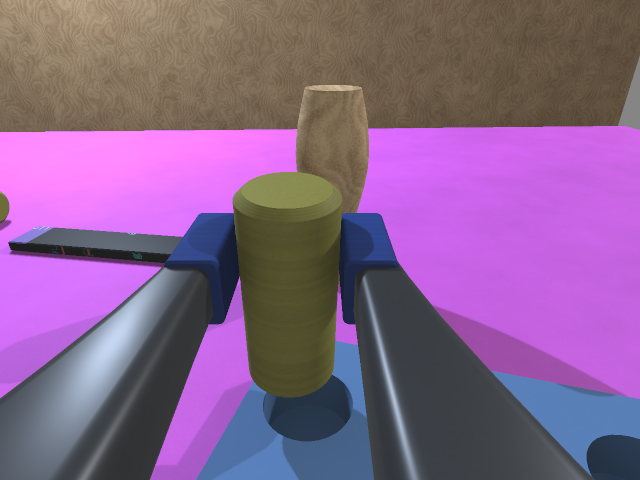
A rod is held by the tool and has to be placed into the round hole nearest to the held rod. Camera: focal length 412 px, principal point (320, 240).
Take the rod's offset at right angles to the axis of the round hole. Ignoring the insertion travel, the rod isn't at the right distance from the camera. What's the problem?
It's too far from the camera.

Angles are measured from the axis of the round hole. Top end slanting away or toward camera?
toward

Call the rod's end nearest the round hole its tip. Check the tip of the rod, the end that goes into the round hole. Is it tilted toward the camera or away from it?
Away from it

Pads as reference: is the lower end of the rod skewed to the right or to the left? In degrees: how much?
left, 1°

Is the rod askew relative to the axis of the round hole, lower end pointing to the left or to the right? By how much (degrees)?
left, 1°

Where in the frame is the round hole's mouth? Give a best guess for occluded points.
(308, 402)

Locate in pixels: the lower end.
(291, 367)

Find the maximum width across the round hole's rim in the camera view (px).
90 px

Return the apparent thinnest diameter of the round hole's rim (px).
71 px

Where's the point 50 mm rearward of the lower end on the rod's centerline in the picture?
(288, 206)

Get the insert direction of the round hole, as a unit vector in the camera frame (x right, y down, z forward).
[0.00, 0.90, 0.44]

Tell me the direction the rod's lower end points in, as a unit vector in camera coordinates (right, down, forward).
[-0.02, 0.86, 0.51]

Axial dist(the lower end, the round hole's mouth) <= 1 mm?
no

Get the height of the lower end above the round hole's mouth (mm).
10.5 mm

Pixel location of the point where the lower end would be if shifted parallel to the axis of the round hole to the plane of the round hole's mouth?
(292, 394)

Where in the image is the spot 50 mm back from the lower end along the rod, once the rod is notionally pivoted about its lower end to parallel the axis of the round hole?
(285, 199)

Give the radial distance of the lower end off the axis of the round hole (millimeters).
5.3 mm

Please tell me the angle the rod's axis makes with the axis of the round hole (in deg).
4°
